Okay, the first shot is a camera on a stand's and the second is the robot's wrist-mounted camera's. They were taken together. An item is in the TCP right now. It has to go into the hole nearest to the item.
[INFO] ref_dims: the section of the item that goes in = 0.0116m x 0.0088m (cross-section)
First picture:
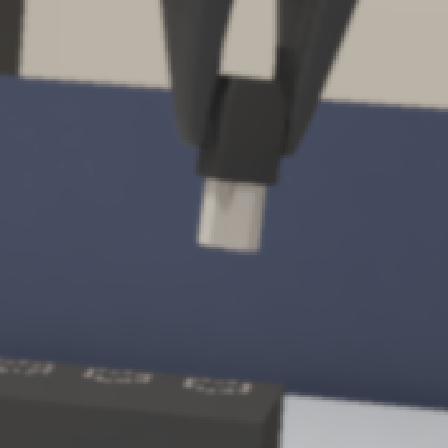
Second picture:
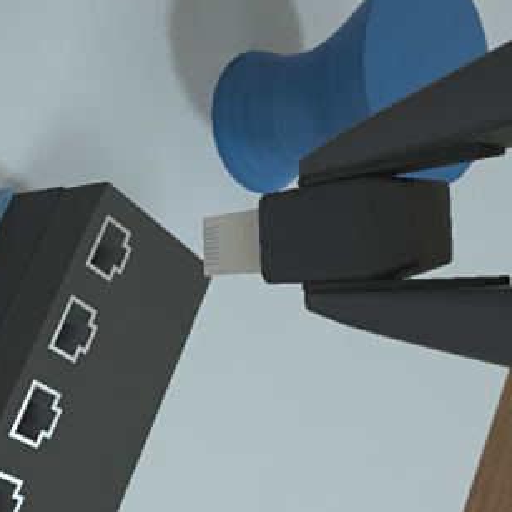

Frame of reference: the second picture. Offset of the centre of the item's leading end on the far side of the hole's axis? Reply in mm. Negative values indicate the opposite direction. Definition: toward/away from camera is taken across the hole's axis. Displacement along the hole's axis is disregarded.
0.1

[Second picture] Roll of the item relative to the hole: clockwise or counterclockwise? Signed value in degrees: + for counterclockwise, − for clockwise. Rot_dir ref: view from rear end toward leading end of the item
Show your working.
Across its leading end, its midline runs from (213, 218) to (215, 275)
Matched to the hole, that would run from (223, 222) to (205, 272)
So it's rolled about 30° counterclockwise
Answer: 30

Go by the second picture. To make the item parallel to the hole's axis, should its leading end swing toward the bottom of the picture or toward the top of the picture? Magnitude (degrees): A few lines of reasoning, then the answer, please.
Leading end at (214, 247)
30 mm back along its center line: (370, 229)
If it were straight, that would be at (375, 245)
The difference has a component of 15.9 px toward the top of the picture
At about 6.42 px/mm, that's 15.9 / 6.42 = 2.5 mm
Its rear end leans asin(2.5 / 30) = 5° that way, so its leading end points toward the bottom of the picture
Answer: Up, 5°

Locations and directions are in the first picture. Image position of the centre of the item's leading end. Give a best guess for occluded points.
(227, 247)

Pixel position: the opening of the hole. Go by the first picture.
(217, 385)

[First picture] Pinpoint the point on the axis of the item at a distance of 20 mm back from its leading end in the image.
(238, 159)

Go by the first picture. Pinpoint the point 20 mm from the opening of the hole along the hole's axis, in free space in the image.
(223, 297)

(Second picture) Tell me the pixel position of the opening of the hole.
(108, 248)

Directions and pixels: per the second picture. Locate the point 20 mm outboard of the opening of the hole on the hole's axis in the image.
(170, 247)

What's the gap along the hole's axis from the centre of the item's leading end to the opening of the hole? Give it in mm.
31.4 mm

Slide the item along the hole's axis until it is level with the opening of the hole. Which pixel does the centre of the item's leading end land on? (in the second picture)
(109, 248)

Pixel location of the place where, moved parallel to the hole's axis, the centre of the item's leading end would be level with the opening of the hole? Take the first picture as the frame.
(217, 385)
